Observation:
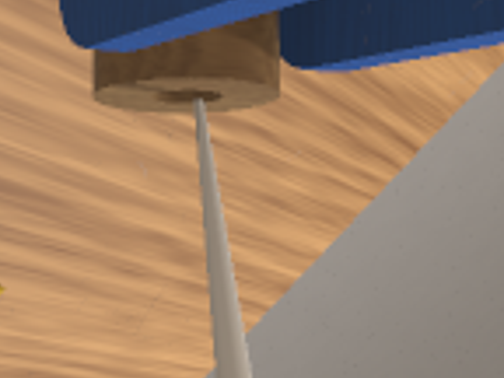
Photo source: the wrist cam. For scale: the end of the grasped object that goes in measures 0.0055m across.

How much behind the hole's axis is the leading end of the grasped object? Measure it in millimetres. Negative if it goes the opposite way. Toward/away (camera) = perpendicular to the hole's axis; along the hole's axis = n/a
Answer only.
-0.6
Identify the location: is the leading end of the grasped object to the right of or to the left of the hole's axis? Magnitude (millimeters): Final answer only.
Right, 1.3 mm
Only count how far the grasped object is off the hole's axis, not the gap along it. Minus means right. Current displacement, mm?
-1.3 mm
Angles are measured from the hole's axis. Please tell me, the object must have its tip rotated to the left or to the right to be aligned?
To the right.
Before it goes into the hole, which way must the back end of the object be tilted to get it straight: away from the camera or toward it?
The back end must be tilted 13° toward the camera.
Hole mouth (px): (187, 96)
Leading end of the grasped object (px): (198, 99)
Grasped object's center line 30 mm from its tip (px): (231, 358)
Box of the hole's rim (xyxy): [151, 89, 223, 103]
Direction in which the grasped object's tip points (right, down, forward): [-0.13, -0.99, -0.01]
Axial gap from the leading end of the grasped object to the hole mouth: 0.4 mm
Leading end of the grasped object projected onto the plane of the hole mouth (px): (198, 95)
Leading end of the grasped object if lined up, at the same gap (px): (187, 100)
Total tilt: 15°
